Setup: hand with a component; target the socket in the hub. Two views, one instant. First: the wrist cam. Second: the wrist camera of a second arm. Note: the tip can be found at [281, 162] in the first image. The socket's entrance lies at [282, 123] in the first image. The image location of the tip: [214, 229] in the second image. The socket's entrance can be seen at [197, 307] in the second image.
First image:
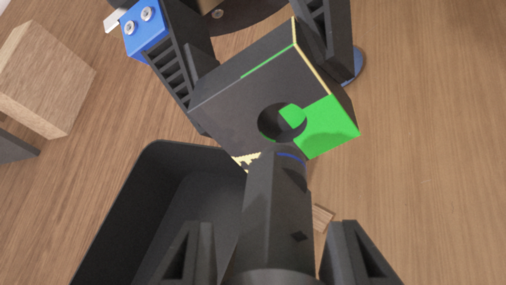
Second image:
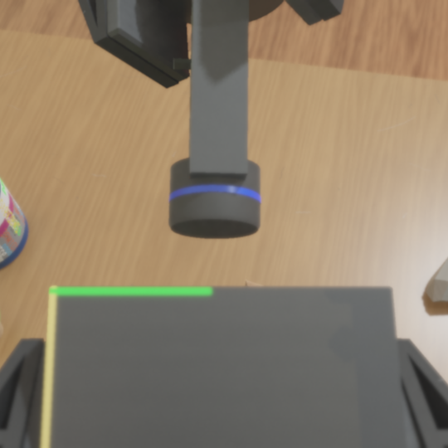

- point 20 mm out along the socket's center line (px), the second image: [195, 157]
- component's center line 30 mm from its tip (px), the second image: [217, 29]
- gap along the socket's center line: 11 mm
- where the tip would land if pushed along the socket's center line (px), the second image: [215, 310]
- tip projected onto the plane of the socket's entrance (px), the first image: [281, 135]

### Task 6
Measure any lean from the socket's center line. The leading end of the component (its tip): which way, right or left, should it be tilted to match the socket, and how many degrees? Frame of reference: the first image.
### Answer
Left, 2°

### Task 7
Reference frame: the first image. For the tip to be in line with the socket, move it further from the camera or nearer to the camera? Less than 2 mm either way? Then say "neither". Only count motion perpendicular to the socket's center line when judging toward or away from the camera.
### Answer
nearer

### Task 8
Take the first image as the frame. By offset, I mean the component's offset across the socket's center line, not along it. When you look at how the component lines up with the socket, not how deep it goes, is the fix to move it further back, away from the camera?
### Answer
No

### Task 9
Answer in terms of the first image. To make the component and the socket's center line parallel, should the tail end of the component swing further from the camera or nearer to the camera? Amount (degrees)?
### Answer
0°

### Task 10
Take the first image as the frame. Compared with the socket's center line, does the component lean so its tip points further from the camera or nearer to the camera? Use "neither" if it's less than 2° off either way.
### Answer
neither
